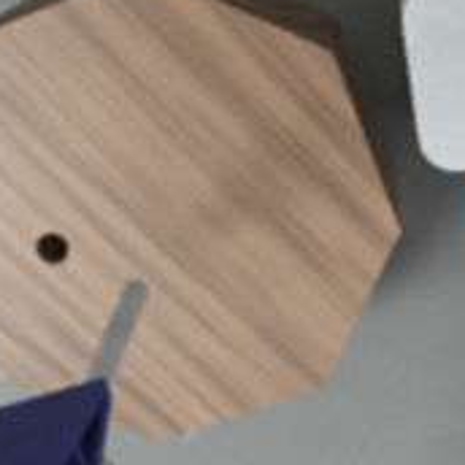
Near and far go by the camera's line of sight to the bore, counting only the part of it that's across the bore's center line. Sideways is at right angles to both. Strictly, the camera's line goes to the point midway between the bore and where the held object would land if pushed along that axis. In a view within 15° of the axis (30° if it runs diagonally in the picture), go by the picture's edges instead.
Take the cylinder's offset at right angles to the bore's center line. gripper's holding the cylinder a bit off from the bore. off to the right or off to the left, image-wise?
to the right
